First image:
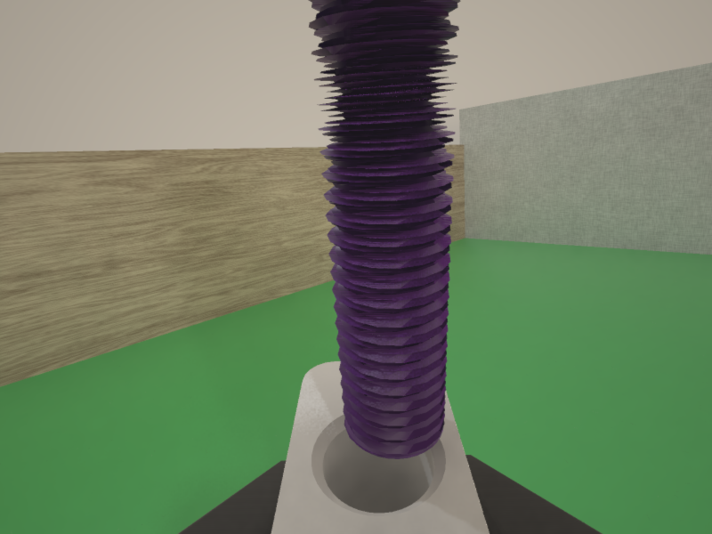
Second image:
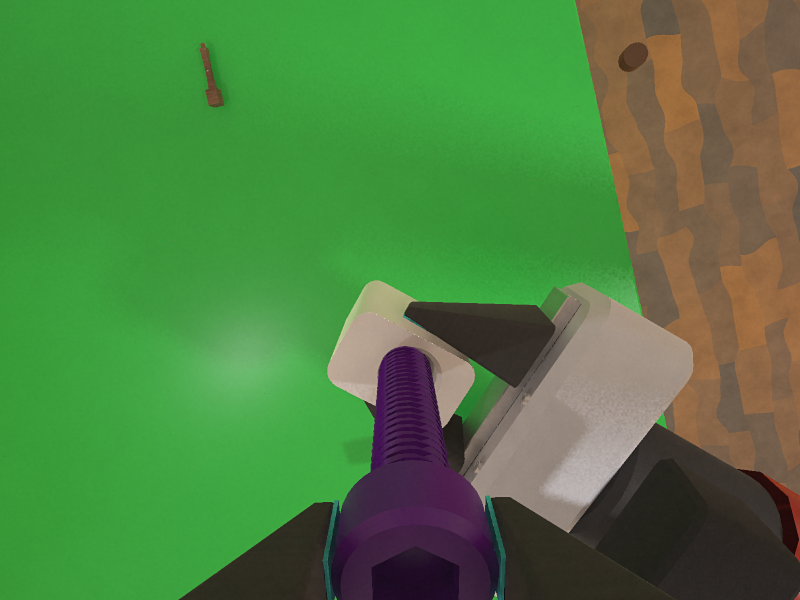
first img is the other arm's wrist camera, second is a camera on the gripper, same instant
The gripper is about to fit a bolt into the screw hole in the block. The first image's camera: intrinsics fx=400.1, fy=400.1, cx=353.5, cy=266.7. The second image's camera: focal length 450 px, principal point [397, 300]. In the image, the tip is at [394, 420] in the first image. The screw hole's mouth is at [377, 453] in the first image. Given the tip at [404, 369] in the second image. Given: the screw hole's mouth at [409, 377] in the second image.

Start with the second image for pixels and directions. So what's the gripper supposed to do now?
Shift the bolt 2 mm to the right and 5 mm further from the camera. Then slide it straight in.
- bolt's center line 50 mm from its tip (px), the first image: [387, 162]
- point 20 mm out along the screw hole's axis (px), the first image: [374, 366]
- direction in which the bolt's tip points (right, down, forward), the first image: [0.06, 0.92, 0.39]
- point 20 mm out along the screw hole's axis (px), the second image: [410, 401]
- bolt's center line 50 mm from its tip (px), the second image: [408, 444]
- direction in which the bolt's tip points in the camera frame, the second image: [0.00, -0.27, 0.96]
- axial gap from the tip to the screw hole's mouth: 4 mm
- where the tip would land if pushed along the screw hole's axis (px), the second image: [404, 365]
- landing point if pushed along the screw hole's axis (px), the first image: [394, 435]

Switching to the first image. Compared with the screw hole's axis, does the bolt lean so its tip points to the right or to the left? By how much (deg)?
right, 0.3 deg
